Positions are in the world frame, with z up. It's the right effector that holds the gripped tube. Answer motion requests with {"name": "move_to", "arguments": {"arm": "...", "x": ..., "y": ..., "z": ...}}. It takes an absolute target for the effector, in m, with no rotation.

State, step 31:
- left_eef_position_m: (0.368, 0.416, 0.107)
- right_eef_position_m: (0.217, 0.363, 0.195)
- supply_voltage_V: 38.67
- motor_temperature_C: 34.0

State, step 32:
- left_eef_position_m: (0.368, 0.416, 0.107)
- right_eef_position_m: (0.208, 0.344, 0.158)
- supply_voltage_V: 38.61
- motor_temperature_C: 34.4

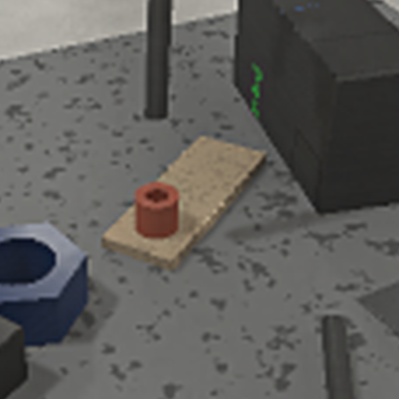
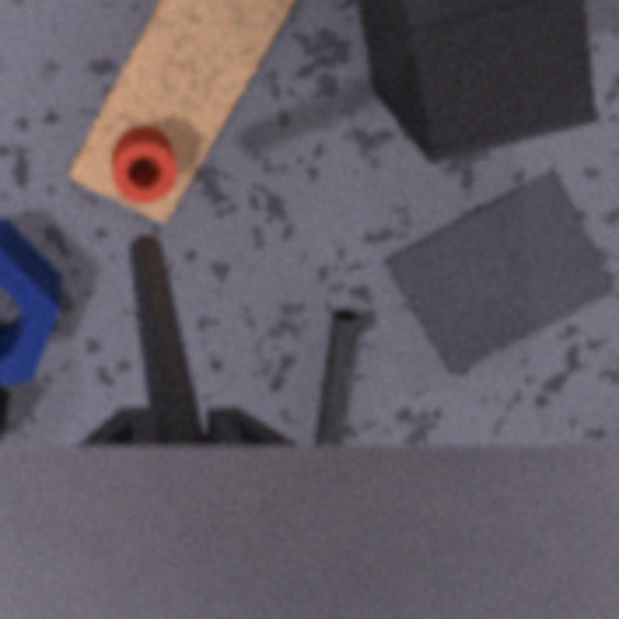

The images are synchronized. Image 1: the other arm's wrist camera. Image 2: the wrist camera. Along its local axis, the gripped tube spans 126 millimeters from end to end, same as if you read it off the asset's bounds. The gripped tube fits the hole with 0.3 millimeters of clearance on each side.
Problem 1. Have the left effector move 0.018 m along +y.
{"name": "move_to", "arguments": {"arm": "left", "x": 0.368, "y": 0.434, "z": 0.107}}

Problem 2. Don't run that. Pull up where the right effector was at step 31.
(0.217, 0.363, 0.195)
